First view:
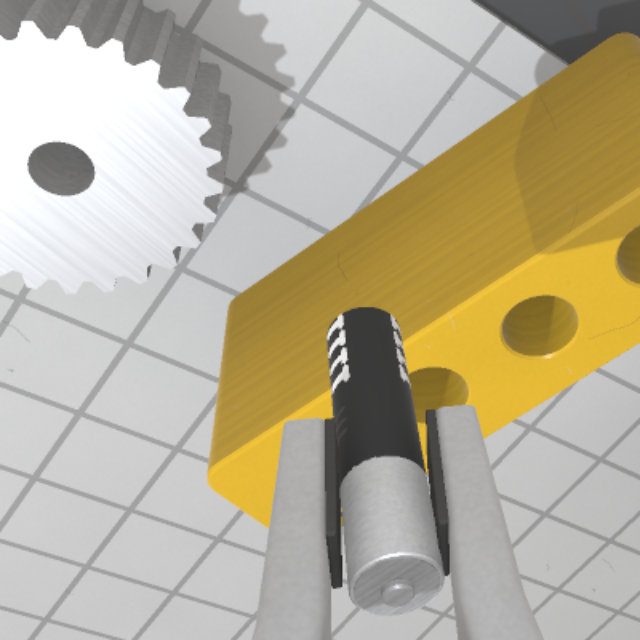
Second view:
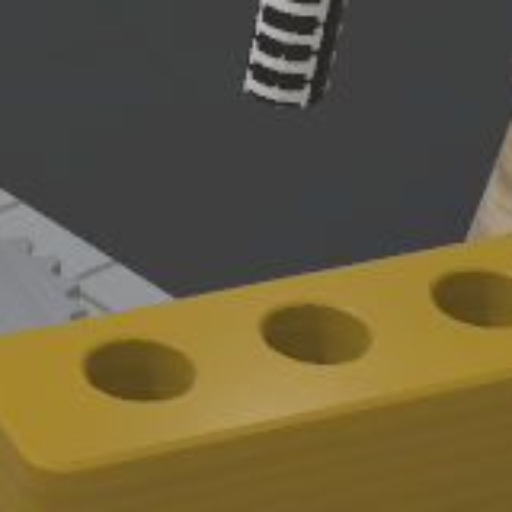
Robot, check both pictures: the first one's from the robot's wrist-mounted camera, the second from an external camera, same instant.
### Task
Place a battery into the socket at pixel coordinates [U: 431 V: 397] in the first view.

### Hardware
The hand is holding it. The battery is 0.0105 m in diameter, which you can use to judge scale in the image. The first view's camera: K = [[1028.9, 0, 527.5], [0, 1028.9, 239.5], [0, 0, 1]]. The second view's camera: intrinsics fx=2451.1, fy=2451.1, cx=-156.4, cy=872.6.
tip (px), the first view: (363, 334)
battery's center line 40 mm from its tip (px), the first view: (393, 558)
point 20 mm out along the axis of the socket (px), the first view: (442, 485)
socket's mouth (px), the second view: (317, 331)
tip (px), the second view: (283, 88)
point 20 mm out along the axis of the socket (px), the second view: (343, 178)
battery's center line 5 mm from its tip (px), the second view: (290, 50)
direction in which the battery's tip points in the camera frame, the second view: [-0.06, 0.69, 0.72]
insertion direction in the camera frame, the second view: [-0.01, 0.70, 0.71]
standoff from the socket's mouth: 15 mm
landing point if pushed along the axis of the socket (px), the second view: (266, 201)
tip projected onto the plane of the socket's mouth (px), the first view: (360, 271)

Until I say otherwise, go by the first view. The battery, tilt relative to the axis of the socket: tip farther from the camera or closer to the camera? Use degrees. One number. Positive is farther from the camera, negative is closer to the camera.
0

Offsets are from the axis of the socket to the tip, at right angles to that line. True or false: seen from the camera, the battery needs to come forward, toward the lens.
False

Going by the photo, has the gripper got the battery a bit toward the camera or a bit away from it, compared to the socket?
A bit toward the camera, 28 mm.

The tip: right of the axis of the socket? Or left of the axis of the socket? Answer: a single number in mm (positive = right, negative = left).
-10

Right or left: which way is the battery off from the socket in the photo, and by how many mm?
Left, 10 mm

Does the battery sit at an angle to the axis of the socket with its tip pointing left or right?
left

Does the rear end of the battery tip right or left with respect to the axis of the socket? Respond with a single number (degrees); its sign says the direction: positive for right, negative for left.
+3

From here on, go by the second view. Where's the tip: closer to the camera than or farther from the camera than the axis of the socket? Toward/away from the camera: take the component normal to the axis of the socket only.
farther
